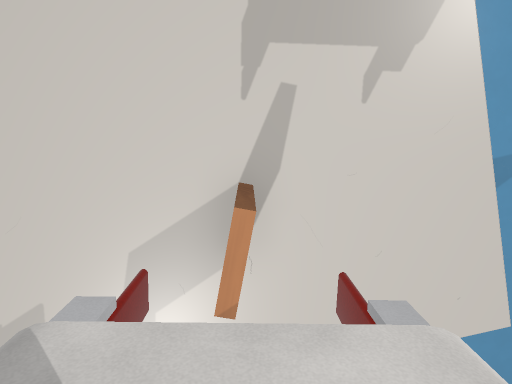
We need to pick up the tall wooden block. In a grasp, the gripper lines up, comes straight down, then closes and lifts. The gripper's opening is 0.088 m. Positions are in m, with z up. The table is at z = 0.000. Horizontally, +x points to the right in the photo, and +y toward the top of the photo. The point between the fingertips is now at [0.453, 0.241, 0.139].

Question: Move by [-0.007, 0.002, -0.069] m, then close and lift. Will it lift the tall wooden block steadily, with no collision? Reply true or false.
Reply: true
